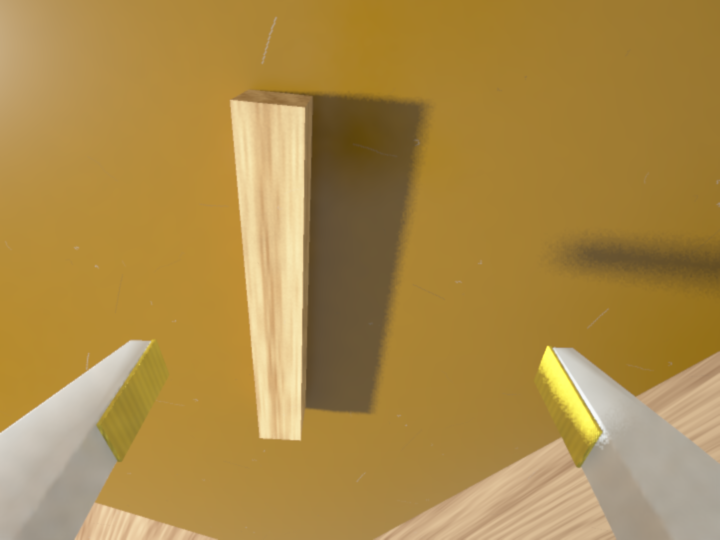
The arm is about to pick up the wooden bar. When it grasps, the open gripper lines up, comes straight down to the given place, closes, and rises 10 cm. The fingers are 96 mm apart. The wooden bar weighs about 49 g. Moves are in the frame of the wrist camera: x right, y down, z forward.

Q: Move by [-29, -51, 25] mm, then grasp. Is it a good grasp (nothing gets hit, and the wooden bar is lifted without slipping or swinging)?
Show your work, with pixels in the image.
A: Open fingertips: [114, 179] and [412, 186]
Their height above the table: 25 mm
Way in: clear.
Between the pads: nothing. They close 4 mm short of it.
Answer: No
